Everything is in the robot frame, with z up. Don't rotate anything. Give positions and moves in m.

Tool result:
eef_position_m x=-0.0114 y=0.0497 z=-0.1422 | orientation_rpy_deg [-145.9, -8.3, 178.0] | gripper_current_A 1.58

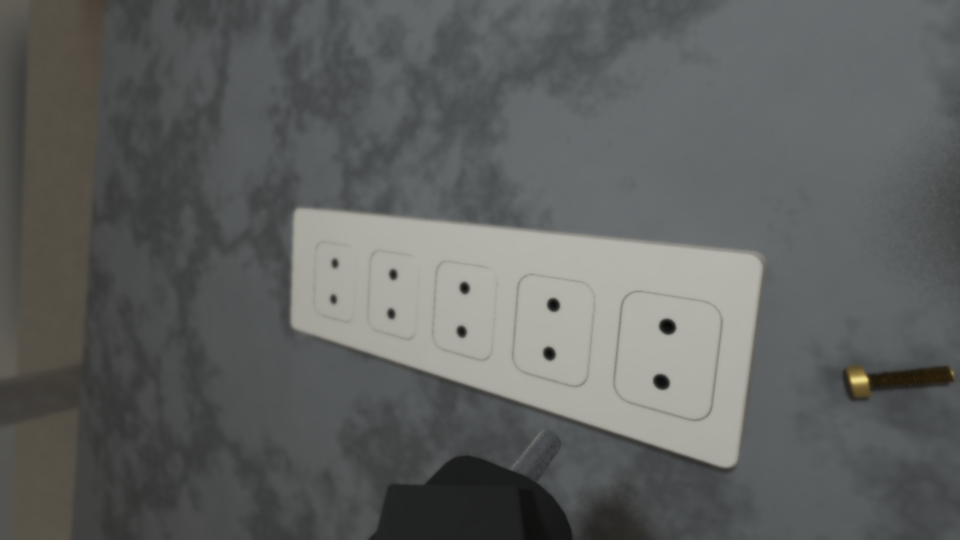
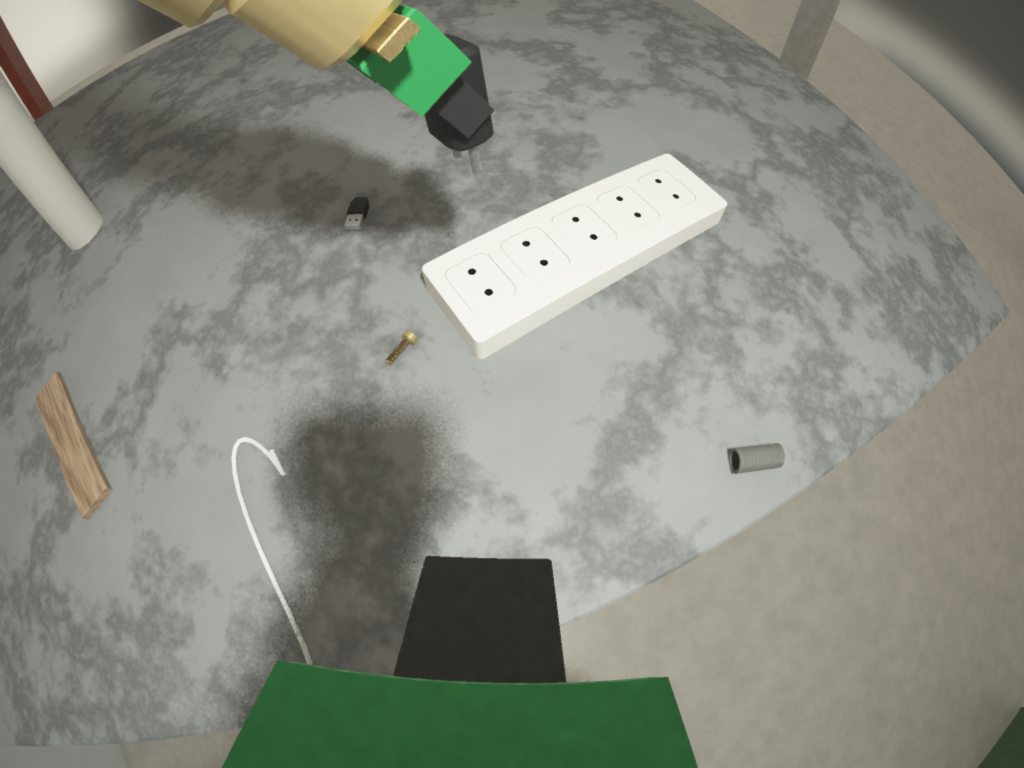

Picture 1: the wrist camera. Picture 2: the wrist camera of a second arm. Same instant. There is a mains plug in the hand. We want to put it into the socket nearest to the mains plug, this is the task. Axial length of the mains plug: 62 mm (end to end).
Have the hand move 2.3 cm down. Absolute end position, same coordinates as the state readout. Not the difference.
x=-0.0114 y=0.0497 z=-0.1652
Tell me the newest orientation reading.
[-145.9, -8.3, 178.0]
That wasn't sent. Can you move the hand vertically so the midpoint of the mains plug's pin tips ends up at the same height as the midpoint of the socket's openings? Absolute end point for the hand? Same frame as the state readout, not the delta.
x=-0.0114 y=0.0497 z=-0.2322
